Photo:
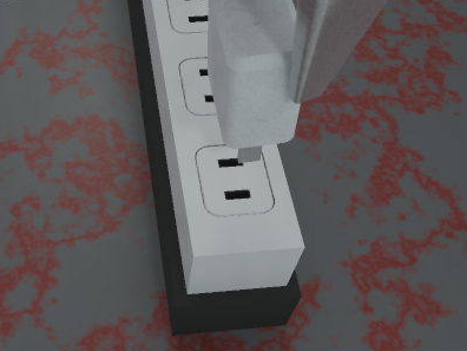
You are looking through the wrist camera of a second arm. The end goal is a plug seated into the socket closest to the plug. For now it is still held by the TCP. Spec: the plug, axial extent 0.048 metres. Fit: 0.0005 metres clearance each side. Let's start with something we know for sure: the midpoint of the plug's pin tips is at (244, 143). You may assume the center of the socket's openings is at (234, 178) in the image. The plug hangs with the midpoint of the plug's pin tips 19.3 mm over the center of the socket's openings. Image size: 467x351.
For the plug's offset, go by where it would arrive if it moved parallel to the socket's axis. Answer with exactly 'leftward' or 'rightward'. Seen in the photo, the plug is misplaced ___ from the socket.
rightward
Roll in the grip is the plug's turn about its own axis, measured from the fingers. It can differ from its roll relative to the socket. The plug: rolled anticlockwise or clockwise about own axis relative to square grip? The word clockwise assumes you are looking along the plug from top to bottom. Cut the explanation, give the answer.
clockwise
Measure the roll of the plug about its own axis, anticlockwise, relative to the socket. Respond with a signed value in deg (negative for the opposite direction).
0
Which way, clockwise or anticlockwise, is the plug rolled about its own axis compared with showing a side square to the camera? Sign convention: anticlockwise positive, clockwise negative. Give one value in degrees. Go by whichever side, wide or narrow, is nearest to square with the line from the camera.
15
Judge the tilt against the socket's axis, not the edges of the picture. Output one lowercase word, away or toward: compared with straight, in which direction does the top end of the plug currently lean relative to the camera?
toward
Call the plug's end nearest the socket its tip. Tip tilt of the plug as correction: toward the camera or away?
As correction, the tip should be tilted 2° toward the camera.
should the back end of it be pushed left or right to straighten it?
right
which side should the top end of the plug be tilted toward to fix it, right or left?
right
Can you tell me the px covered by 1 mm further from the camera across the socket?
2.5
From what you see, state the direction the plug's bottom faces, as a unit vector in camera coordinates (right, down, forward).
[0.08, 0.52, 0.85]
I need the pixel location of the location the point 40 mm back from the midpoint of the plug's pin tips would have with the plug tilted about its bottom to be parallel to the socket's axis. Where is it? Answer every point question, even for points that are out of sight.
(270, 37)
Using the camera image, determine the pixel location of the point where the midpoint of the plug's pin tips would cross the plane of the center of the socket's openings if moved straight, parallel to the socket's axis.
(235, 181)
